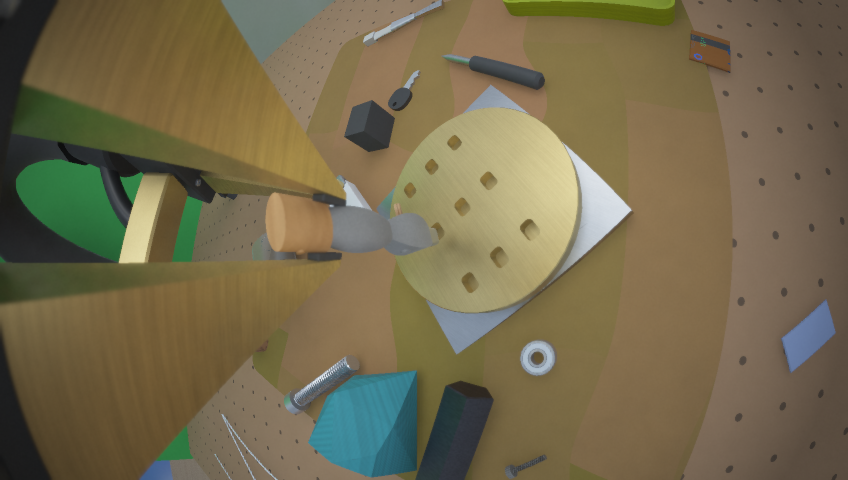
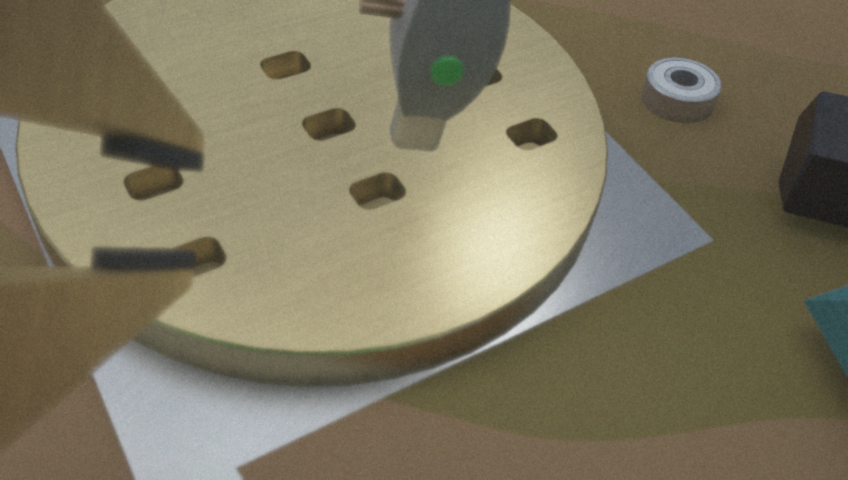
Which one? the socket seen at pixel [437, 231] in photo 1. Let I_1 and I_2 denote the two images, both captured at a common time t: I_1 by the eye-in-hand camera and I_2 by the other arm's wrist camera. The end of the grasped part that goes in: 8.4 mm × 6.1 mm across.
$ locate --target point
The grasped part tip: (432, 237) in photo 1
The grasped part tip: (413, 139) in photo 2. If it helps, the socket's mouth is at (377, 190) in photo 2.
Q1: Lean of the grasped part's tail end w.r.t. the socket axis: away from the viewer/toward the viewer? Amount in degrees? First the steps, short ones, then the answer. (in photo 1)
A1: Tip at (432, 237)
50 mm back along its center line: (364, 230)
If it were straight, that would be at (356, 213)
The difference has a component of 11.6 px toward the viewer
At about 1.69 px/mm, that's 11.6 / 1.69 = 6.9 mm
Its tail end leans asin(6.9 / 50) = 8° that way, so its tip points away from the viewer
=> toward, 8°

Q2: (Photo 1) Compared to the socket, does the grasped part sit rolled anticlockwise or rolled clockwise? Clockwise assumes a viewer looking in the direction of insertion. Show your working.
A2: Across its tip, its midline runs from (430, 229) to (434, 244)
Matched to the socket, that would run from (428, 231) to (437, 243)
So it's rolled about 23° clockwise
=> clockwise

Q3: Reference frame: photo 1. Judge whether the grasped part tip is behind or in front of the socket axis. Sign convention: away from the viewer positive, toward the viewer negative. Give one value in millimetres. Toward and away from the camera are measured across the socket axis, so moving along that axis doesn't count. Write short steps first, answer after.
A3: Photo 1: tip at (432, 237), socket at (437, 231)
Photo 2: tip at (413, 139), socket at (377, 190)
Let g be the gap along the axis, d the offset away from photo 1's camera, and s the offset downward in photo 1
s ≈ 3.4 mm
In photo 1 it looks 1.0 mm out along the axis: 0.6 g + 0.8 d - 0.01 s = 1.0
In photo 2 it looks 9.3 mm out along the axis: 0.68 g - 0.66 d - 0.31 s = 9.3
Solving: g = 9.5 mm, d = -5.9 mm
=> -5.9

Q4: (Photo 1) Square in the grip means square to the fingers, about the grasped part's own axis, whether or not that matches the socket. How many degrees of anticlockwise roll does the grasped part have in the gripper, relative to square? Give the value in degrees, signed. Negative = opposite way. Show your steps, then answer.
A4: Across its tip, its midline runs from (430, 229) to (434, 244)
Square in the fingers, that would run from (433, 229) to (432, 245)
So it's rolled about 22° anticlockwise
=> 22

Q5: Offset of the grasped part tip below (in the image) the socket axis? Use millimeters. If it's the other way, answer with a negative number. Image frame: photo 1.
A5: 3.4

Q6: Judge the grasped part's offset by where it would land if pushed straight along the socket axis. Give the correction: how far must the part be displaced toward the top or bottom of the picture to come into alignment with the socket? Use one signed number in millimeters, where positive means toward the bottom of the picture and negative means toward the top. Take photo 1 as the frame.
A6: -3.4 mm

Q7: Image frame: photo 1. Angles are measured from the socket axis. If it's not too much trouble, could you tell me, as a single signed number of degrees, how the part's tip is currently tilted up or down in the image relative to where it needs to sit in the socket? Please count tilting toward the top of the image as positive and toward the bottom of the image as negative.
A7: +6°

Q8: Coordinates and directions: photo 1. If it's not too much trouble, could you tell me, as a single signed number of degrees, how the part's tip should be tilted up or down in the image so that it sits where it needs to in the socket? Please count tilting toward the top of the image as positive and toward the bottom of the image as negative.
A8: -6°
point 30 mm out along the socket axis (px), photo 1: (399, 218)
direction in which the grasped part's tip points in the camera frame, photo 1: [0.52, 0.04, 0.85]
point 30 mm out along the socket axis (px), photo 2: (387, 55)
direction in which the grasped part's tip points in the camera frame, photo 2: [-0.24, 0.68, 0.69]
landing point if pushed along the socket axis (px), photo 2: (409, 177)
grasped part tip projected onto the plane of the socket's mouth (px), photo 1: (443, 240)
